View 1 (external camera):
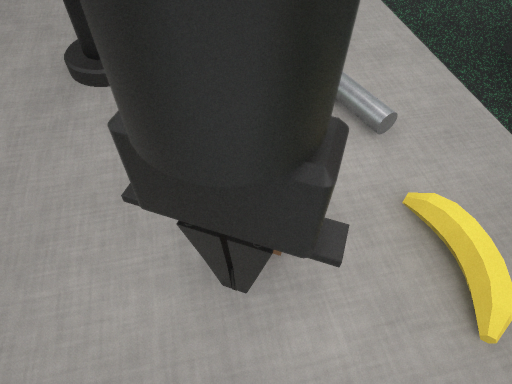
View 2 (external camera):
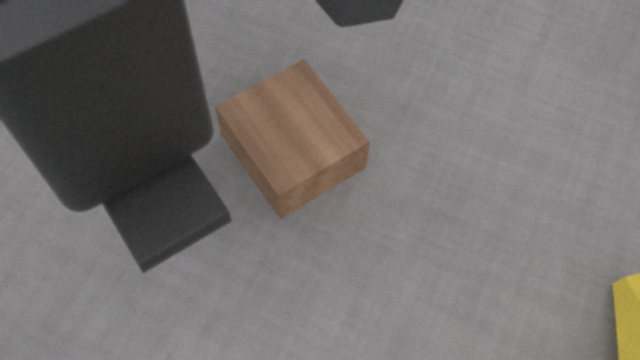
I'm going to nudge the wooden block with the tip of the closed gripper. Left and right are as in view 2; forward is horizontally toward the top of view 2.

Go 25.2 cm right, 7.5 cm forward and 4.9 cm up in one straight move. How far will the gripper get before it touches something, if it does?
All the way
